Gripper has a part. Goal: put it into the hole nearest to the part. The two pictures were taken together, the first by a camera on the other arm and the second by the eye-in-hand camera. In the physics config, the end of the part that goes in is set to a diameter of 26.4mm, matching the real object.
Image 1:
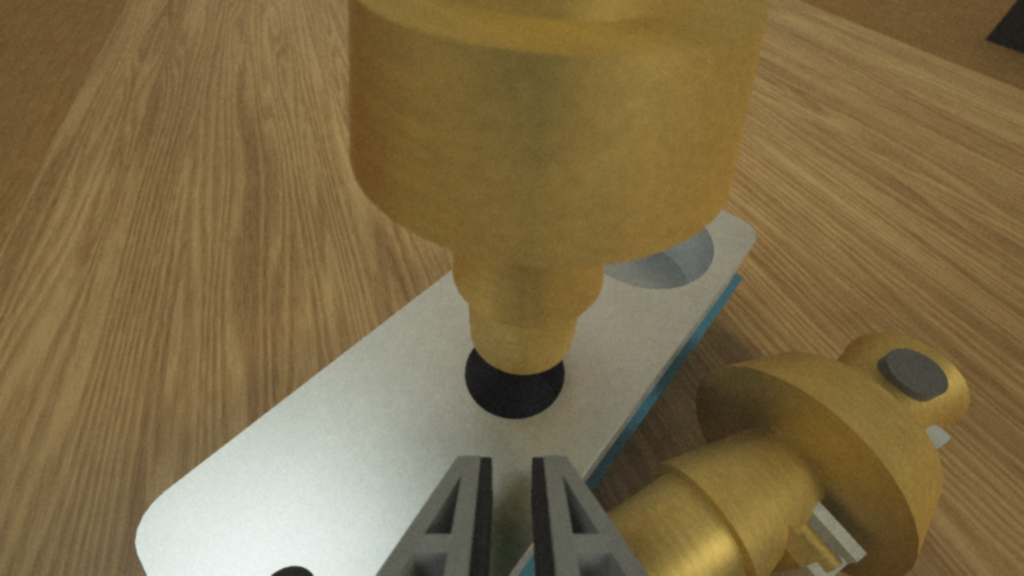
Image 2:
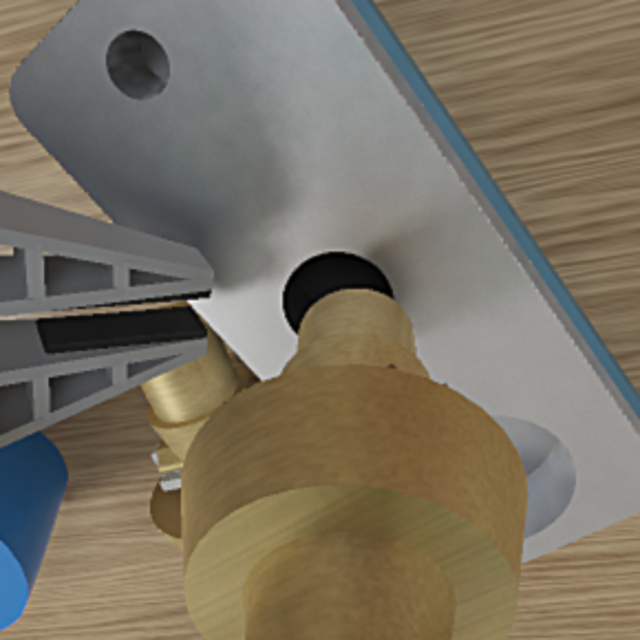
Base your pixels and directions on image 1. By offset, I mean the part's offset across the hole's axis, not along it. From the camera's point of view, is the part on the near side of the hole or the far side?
The far side.
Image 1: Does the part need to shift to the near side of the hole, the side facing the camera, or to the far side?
near
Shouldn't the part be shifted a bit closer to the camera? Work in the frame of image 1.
Yes
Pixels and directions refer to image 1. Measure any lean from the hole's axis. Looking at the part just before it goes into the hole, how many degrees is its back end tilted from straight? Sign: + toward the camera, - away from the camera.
-2°
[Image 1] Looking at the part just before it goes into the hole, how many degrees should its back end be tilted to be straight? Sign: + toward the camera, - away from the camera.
+2°
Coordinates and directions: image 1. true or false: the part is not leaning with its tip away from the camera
true
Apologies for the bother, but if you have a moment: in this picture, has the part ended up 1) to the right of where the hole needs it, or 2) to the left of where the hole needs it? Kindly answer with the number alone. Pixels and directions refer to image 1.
1
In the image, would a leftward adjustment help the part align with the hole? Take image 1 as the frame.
Yes
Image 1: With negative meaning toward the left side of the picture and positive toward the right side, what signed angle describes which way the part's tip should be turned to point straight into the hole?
+3°
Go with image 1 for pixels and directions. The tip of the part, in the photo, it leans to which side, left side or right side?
left
